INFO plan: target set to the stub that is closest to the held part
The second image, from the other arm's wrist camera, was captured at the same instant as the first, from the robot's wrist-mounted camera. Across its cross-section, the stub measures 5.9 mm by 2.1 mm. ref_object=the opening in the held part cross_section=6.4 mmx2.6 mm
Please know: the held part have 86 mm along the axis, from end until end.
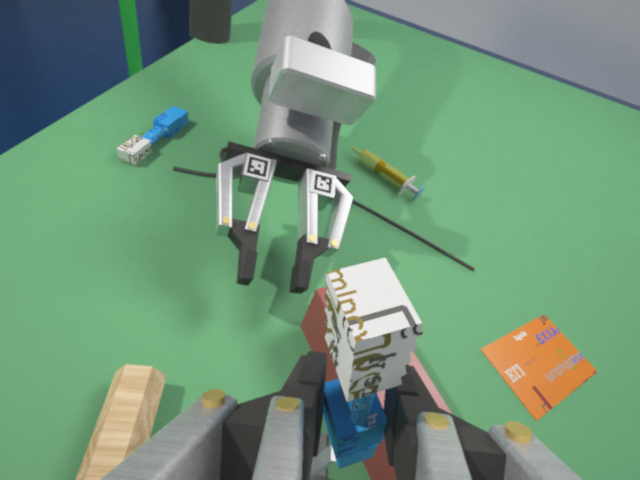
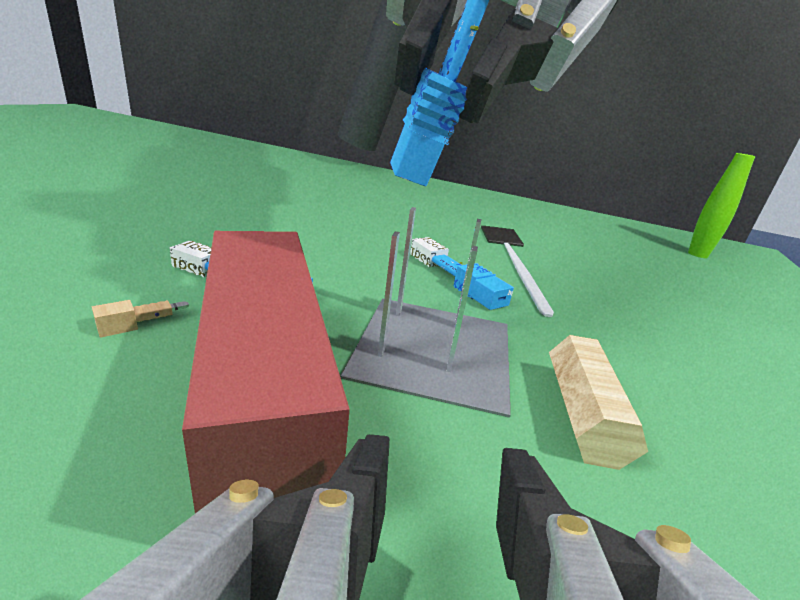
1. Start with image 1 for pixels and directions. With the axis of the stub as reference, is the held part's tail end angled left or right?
left
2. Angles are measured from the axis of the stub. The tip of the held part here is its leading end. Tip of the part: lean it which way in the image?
Left
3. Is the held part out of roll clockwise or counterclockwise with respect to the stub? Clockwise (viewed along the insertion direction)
counterclockwise
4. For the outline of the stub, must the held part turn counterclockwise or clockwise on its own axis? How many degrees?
20° clockwise
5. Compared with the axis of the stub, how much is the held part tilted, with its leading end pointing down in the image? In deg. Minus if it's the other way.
0
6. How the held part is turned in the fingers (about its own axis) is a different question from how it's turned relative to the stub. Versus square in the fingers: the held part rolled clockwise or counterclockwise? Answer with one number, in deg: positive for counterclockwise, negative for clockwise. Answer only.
23
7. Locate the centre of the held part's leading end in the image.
(348, 436)
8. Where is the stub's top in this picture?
(333, 452)
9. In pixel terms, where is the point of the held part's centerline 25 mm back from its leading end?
(351, 413)
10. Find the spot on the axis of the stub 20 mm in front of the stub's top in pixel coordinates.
(349, 439)
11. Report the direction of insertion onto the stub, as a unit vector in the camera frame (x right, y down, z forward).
[-0.25, 0.65, 0.71]
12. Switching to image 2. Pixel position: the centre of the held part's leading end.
(407, 174)
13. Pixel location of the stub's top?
(395, 233)
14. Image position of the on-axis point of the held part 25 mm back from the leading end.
(435, 106)
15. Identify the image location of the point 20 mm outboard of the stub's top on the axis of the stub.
(402, 183)
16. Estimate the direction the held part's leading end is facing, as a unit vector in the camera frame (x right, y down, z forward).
[-0.37, 0.80, 0.48]
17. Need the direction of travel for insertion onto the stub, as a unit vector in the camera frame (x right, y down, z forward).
[-0.12, 0.88, 0.47]
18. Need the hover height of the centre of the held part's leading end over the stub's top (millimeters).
23.6
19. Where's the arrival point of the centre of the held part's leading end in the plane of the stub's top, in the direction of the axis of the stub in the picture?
(400, 234)
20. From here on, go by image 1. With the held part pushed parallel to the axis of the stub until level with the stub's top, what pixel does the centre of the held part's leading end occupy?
(329, 452)
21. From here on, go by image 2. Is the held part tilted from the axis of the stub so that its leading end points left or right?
left
